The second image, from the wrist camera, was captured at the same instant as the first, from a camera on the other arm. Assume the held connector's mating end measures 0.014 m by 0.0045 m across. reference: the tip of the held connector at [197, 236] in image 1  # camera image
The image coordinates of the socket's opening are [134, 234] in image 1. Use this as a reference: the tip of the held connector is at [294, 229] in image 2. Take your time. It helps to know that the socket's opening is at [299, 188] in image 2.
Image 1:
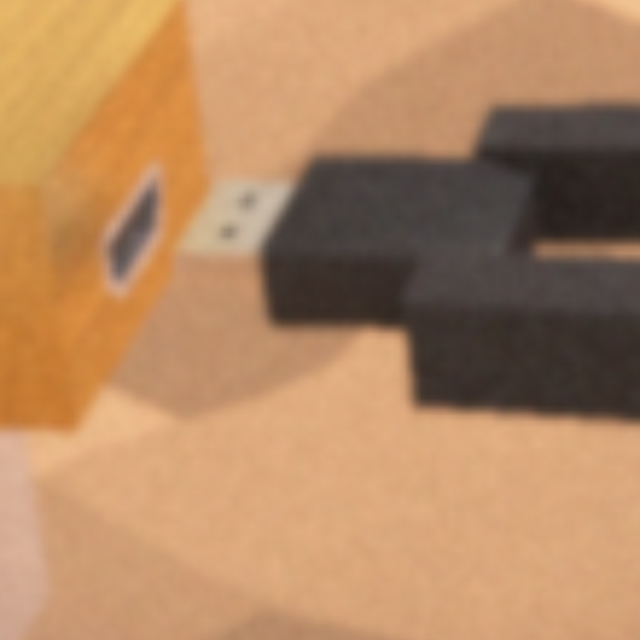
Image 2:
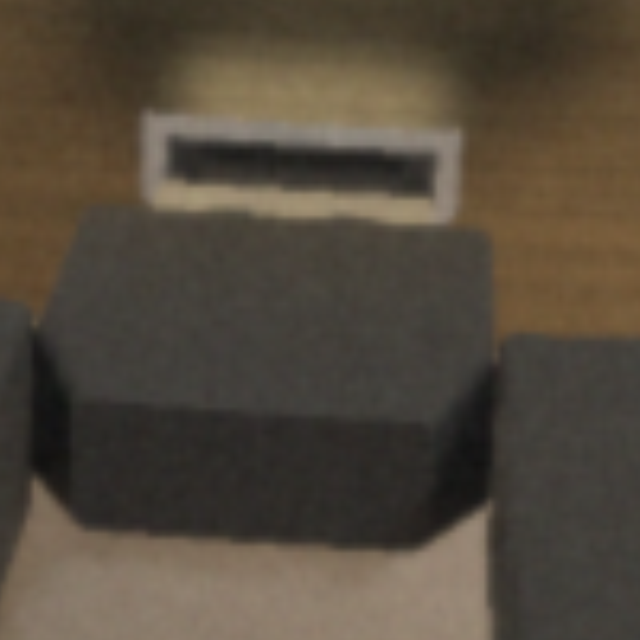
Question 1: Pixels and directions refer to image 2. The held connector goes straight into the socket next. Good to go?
Yes. It's lined up and straight, so push it straight in.
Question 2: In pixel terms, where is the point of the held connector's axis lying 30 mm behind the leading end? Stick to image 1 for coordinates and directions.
[508, 242]
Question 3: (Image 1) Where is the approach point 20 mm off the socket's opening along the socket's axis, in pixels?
[338, 237]
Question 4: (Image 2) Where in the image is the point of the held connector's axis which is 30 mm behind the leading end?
[253, 464]
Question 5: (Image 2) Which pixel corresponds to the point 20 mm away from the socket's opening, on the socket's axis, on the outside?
[276, 322]
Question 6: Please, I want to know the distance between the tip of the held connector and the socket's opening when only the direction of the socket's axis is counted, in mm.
6.1 mm
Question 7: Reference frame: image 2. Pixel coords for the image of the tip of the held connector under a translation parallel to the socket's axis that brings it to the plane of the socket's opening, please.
[301, 191]
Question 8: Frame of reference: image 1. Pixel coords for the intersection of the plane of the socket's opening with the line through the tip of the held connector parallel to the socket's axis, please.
[135, 235]
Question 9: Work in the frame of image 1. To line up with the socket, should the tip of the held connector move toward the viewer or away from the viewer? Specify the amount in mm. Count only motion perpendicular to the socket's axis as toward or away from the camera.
Toward, 0.2 mm
